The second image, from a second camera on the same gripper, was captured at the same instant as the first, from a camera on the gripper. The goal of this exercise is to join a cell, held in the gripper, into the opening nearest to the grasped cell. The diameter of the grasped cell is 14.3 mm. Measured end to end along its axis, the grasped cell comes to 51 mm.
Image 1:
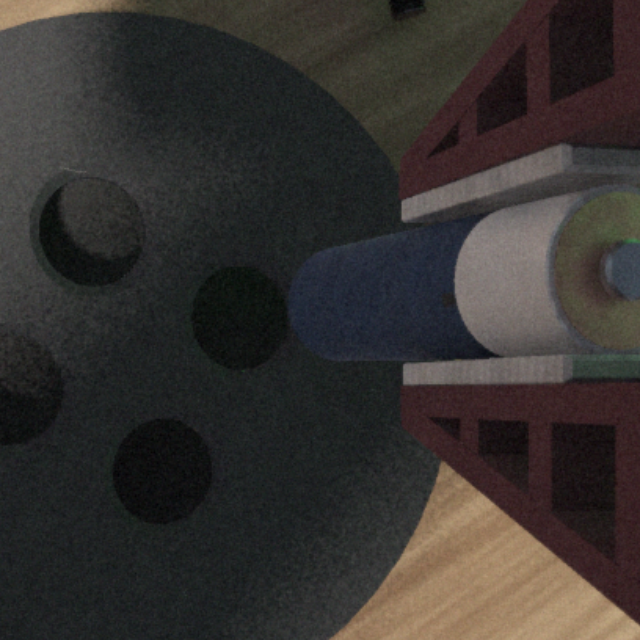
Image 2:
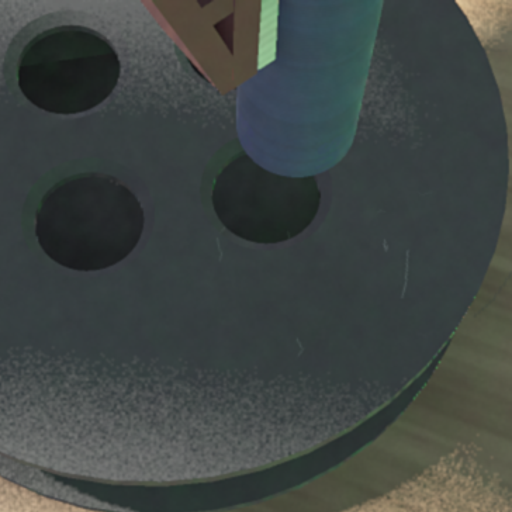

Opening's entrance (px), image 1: (244, 317)
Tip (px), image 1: (338, 304)
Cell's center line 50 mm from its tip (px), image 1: (622, 270)
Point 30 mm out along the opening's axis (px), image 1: (336, 302)
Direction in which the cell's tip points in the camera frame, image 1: [-0.28, -0.03, 0.96]
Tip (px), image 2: (295, 125)
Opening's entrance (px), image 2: (266, 189)
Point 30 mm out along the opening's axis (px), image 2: (274, 62)
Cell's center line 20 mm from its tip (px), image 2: (306, 24)
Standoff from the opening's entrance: 21.9 mm
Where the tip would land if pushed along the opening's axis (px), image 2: (287, 209)
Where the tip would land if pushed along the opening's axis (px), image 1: (272, 315)
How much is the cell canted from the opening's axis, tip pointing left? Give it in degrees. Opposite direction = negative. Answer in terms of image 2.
0
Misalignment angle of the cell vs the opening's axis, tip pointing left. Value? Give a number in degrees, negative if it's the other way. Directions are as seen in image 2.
0
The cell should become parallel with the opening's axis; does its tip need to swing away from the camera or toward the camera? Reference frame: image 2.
Toward
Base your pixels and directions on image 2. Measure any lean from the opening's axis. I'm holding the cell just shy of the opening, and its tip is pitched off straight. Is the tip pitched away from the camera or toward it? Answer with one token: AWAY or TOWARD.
AWAY
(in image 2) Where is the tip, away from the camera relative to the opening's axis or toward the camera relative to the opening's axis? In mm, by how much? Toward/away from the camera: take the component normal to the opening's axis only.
Toward, 2.9 mm
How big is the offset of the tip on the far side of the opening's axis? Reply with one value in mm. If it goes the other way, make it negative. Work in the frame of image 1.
4.2
